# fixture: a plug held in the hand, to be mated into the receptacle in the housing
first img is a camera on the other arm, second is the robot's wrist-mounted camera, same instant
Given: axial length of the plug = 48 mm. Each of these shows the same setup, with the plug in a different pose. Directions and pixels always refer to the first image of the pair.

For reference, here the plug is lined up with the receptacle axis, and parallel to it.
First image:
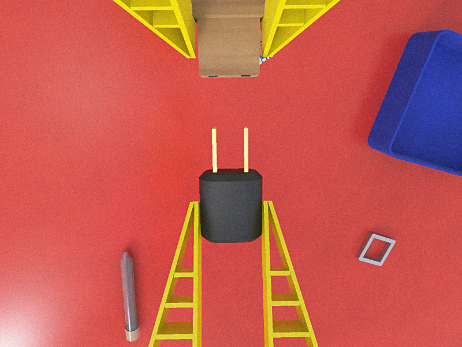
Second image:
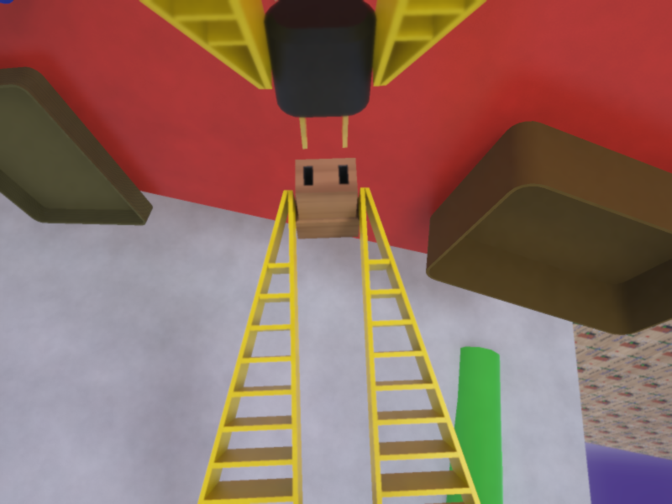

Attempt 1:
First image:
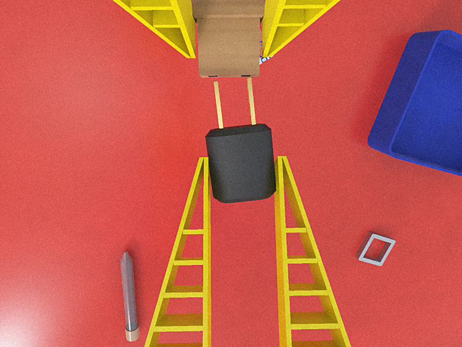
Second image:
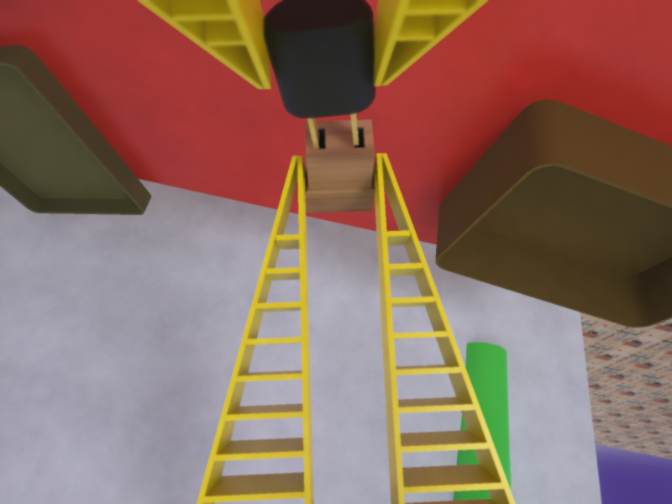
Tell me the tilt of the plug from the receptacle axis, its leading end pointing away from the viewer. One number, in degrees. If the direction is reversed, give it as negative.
+1
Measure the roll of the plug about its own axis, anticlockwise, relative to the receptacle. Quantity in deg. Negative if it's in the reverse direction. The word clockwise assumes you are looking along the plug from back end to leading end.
0
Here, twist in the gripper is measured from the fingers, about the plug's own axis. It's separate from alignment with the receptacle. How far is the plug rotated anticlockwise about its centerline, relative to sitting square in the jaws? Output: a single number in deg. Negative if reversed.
0
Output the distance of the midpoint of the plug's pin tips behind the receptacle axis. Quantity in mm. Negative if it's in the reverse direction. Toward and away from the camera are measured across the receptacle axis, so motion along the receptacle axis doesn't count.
-1.6
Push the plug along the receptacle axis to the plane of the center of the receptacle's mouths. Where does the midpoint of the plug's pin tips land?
(232, 75)

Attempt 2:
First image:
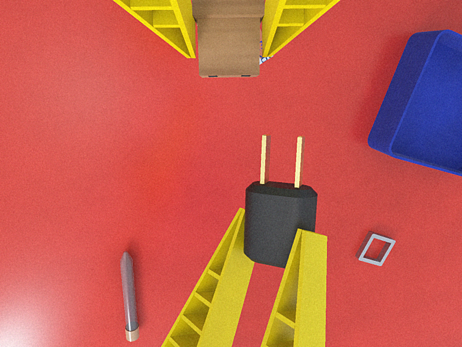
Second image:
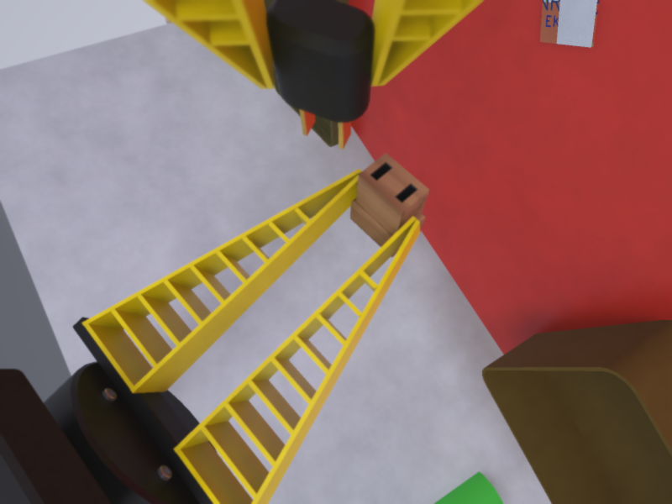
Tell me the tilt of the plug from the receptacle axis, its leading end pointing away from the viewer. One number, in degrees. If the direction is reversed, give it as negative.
+4
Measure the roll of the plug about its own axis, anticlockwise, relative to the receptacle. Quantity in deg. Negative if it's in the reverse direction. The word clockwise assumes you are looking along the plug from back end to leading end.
+23
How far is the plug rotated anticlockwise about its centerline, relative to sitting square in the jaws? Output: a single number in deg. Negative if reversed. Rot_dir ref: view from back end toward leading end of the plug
-26
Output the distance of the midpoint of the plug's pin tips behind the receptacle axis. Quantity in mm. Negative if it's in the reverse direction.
-13.1
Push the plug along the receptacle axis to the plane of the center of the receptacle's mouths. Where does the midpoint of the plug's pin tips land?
(285, 72)

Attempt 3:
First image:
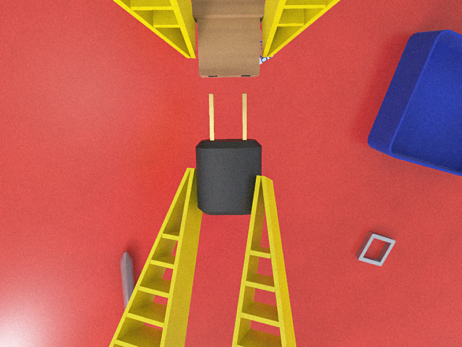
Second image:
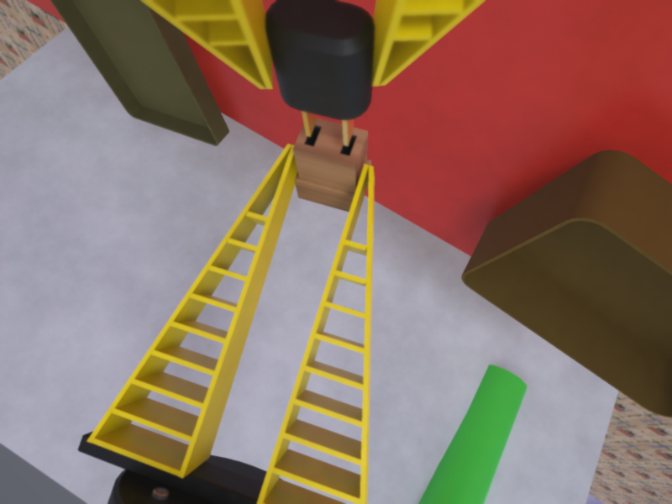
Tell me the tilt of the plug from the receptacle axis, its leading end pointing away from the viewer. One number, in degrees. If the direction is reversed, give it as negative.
+2
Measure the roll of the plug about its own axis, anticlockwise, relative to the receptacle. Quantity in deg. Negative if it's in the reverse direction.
+1
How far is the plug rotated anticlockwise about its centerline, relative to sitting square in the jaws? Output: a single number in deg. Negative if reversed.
-20
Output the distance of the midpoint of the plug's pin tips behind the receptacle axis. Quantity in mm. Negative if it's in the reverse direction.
-1.7
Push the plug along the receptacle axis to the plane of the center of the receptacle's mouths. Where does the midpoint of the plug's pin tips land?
(227, 75)

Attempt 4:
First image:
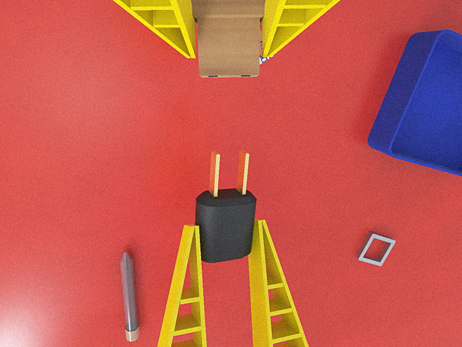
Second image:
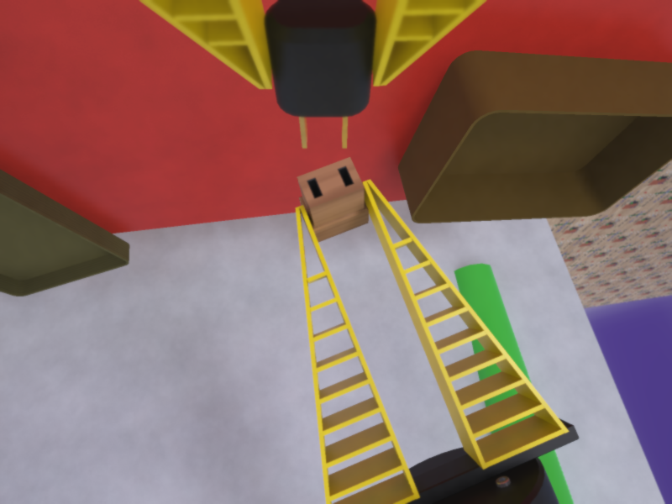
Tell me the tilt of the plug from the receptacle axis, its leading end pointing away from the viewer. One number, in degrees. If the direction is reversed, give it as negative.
-4
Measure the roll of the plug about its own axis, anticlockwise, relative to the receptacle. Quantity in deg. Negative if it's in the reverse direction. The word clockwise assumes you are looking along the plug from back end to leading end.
-22
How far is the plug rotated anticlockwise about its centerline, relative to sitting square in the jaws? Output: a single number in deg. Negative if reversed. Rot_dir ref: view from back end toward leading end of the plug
-2
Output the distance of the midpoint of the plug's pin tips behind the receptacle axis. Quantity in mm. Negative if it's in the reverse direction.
-0.3
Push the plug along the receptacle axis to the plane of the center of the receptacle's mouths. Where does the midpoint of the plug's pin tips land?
(229, 76)
